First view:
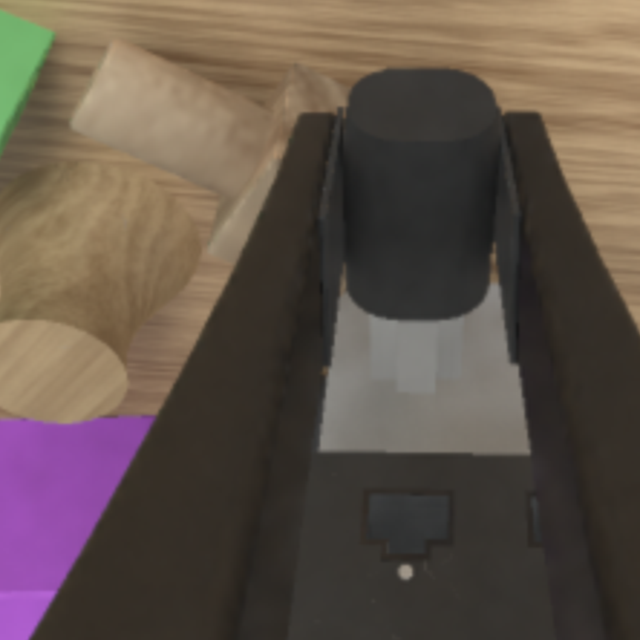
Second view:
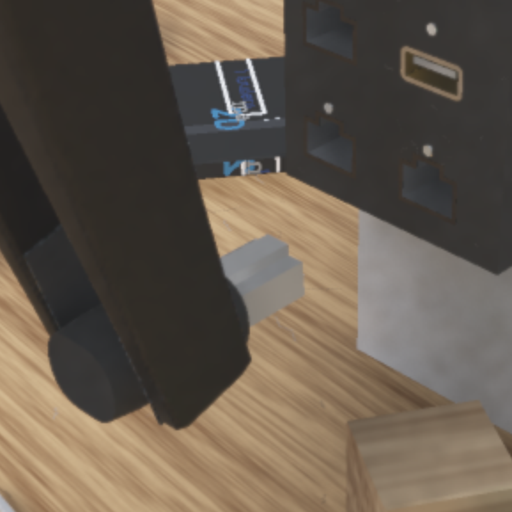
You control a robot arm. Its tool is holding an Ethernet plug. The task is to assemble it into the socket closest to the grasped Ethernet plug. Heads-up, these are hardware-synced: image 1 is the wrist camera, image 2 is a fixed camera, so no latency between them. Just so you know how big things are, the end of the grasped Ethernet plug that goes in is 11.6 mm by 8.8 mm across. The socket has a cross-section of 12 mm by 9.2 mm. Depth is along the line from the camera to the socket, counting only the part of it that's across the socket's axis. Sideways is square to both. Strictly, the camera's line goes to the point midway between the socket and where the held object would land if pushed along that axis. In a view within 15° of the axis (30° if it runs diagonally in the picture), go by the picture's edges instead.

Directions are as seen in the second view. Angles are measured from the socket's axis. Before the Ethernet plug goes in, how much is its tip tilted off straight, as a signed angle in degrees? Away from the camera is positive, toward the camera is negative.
-2.0°
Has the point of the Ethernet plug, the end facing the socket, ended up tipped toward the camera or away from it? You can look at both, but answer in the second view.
Toward the camera
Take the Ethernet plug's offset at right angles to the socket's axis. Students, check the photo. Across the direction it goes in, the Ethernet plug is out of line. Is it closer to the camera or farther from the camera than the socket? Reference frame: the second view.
Farther
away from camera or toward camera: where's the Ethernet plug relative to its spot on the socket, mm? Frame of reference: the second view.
away from camera, 1.0 mm
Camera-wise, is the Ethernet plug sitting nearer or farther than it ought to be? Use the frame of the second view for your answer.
farther
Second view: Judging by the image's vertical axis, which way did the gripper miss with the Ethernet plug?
Up
